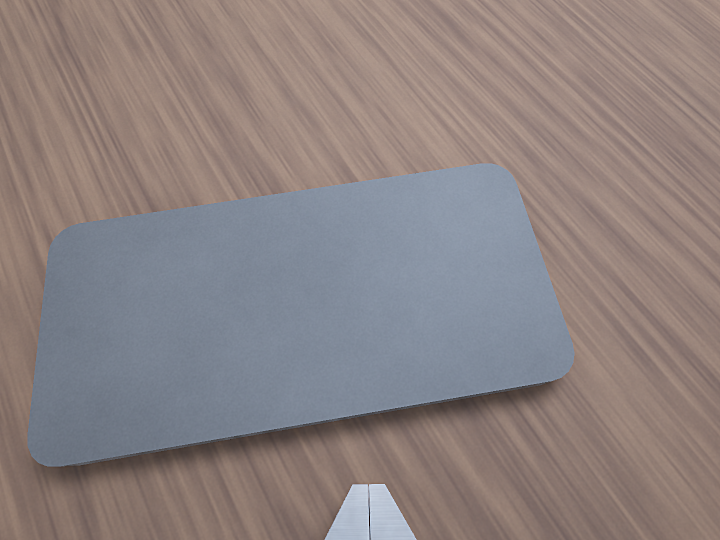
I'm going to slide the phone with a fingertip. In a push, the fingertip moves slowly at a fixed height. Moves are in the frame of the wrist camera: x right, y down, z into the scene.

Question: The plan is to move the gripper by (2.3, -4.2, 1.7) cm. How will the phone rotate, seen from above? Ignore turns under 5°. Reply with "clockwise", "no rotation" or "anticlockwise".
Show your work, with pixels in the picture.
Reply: The push goes from (368, 496) to (439, 336).
In the picture, it goes mostly up.
The center of mass is at (299, 300).
The push's line passes right of the center of mass.
Pushing up, right of the center of mass, turns it counterclockwise.
Answer: anticlockwise

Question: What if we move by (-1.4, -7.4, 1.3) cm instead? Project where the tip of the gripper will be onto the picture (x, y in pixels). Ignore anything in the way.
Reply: (323, 234)

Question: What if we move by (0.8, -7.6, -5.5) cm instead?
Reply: (429, 185)
